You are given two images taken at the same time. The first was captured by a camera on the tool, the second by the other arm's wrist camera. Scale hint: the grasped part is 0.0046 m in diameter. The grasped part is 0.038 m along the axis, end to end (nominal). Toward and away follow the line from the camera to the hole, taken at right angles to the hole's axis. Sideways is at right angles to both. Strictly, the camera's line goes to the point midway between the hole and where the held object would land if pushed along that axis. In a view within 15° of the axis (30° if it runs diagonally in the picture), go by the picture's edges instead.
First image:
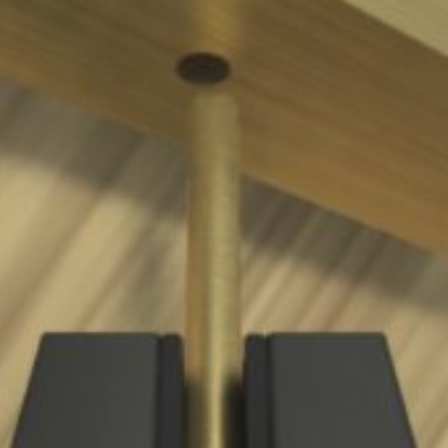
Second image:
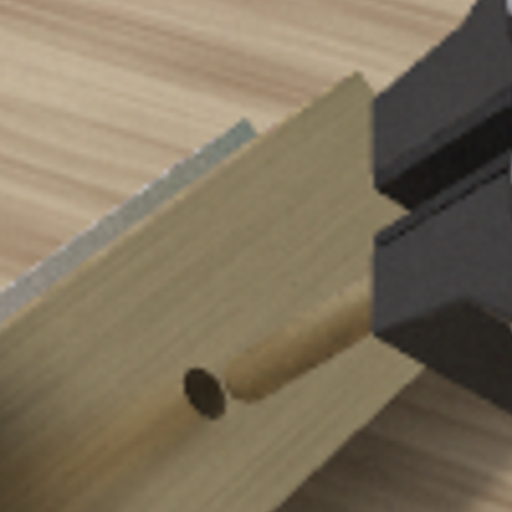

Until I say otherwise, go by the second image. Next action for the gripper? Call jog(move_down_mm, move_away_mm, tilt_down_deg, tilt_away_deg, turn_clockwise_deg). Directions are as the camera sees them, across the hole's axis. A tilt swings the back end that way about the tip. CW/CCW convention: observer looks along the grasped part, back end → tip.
jog(-0.9, -2.2, 0, 0, 0)
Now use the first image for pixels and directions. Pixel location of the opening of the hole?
(203, 69)
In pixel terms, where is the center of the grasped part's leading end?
(213, 94)
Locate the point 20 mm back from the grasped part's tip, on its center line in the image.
(213, 288)
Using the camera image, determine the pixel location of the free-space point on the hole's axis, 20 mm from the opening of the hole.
(201, 263)
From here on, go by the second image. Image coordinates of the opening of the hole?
(204, 393)
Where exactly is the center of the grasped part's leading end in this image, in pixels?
(232, 388)
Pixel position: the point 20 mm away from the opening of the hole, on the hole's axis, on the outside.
(356, 301)
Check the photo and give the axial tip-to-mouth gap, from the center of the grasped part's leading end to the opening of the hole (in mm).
1.2
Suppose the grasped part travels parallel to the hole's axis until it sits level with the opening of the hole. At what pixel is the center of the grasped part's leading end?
(223, 393)
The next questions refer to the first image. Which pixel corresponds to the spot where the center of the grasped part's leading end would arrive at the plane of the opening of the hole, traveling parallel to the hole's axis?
(213, 83)
